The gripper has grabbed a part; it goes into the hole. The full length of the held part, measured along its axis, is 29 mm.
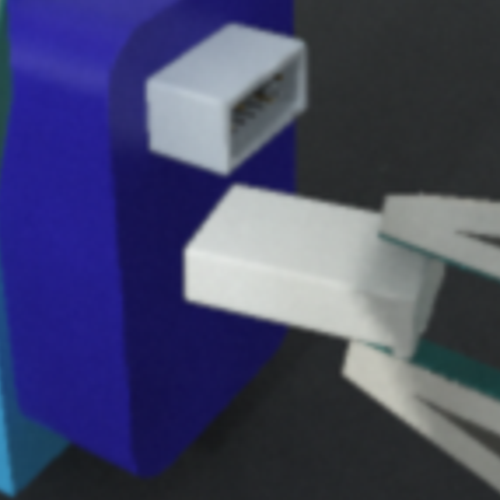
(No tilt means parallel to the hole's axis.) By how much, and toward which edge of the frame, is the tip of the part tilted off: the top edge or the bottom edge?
7° toward the bottom edge

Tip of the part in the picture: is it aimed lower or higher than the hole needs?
lower

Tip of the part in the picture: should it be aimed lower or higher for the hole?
higher

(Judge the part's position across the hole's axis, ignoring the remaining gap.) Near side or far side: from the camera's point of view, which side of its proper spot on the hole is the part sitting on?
Near side

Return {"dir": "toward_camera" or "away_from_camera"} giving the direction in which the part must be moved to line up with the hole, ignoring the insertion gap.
{"dir": "away_from_camera"}

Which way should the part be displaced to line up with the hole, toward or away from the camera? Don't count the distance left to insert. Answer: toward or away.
away

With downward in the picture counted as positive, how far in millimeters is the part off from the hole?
+19 mm

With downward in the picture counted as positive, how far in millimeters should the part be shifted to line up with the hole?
-19 mm

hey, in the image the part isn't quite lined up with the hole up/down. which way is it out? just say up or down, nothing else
down

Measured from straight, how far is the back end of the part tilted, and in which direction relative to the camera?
11°, away from the camera

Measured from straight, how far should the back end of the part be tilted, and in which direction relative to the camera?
11°, toward the camera
